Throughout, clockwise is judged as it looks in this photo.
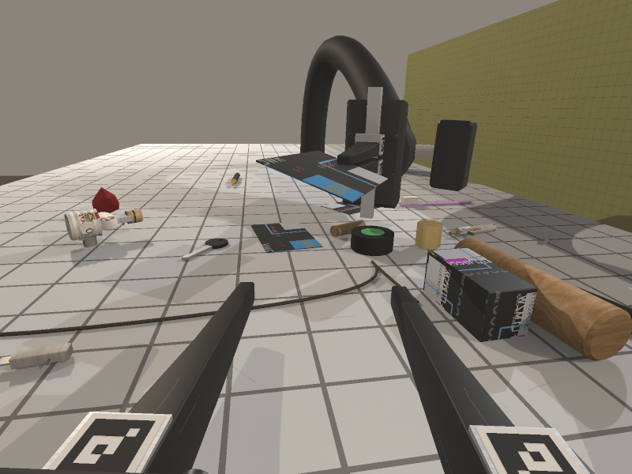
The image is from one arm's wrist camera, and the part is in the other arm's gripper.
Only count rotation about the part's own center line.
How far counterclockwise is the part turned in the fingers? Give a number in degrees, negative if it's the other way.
-17.2

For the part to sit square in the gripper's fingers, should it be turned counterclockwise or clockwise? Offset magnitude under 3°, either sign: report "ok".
counterclockwise
